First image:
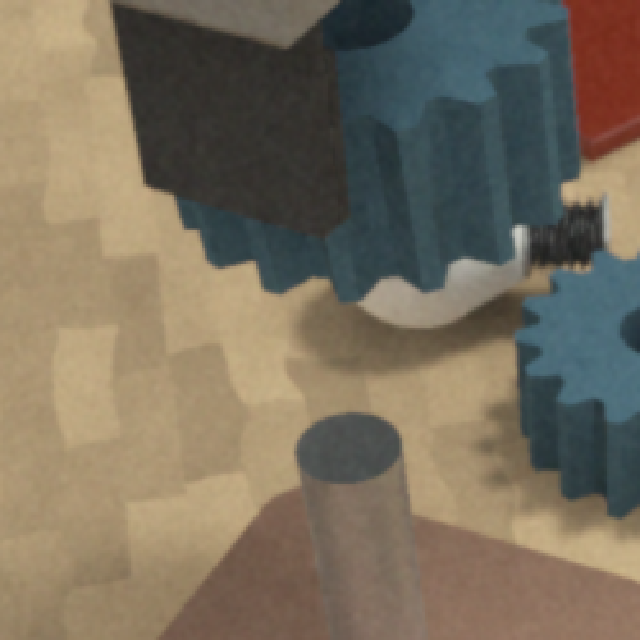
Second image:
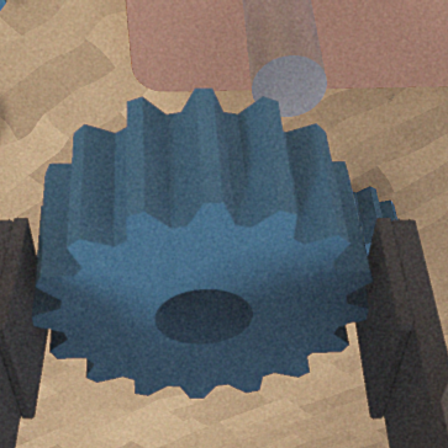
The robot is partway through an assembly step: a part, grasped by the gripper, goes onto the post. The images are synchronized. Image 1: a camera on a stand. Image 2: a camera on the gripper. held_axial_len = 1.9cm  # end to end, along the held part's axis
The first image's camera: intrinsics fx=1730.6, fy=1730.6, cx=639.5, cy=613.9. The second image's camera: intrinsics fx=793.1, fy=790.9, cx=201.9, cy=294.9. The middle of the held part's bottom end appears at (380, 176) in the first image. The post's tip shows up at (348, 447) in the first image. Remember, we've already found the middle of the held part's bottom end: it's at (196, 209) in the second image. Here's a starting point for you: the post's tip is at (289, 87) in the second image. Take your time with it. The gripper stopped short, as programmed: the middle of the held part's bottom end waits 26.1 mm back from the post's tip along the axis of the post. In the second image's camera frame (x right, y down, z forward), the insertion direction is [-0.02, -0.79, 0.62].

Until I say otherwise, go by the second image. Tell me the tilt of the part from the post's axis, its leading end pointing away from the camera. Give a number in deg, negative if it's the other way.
-3
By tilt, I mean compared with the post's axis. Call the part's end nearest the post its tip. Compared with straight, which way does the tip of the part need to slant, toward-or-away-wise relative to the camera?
Away from the camera
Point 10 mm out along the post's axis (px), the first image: (337, 379)
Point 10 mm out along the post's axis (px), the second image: (295, 127)
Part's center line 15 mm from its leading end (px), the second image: (202, 294)
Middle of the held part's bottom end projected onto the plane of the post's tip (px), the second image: (193, 94)
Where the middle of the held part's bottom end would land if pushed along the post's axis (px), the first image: (403, 364)
